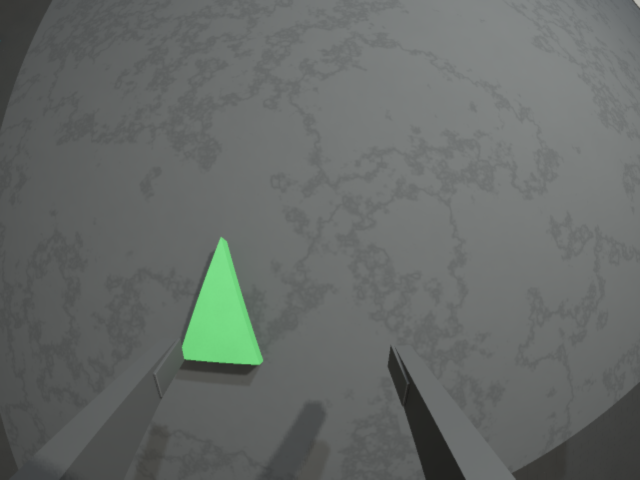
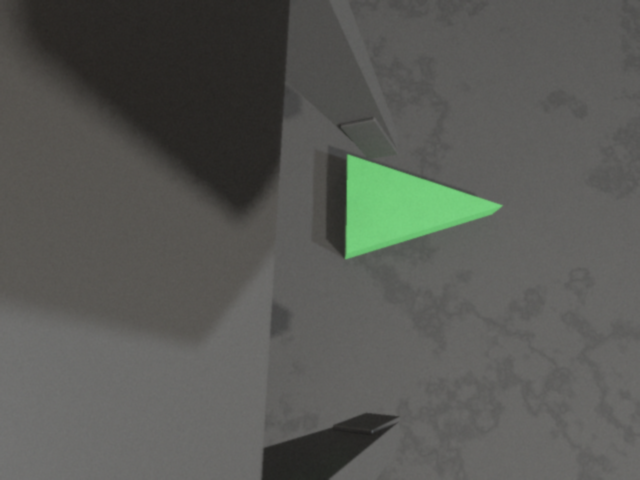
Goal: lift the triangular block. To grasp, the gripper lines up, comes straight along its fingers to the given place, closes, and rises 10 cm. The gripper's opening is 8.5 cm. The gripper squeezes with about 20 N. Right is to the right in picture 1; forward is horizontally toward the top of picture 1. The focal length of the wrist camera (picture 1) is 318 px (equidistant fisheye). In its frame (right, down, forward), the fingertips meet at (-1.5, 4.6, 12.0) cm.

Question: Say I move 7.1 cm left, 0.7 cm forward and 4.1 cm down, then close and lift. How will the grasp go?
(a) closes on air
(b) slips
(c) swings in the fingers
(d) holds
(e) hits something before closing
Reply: e

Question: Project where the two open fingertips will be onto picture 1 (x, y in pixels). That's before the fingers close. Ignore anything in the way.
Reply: (105, 316) and (236, 329)

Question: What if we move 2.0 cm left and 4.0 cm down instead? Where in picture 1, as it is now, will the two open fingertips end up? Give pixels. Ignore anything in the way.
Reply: (177, 337) and (333, 345)

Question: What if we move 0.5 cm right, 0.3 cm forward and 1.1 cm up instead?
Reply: (182, 346) and (407, 351)

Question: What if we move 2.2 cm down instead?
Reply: (200, 344) and (378, 348)
